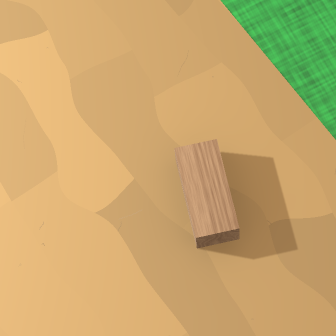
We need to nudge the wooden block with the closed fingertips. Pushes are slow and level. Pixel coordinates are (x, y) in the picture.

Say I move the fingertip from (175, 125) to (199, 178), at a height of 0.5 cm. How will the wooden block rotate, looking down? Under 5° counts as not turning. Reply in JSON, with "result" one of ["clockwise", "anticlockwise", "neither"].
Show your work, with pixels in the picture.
In the picture, it goes mostly down.
The center of mass is at (206, 193).
The push's line passes through the center of mass.
Pushing down, through the center of mass, slides it with almost no turn.
Answer: {"result": "neither"}
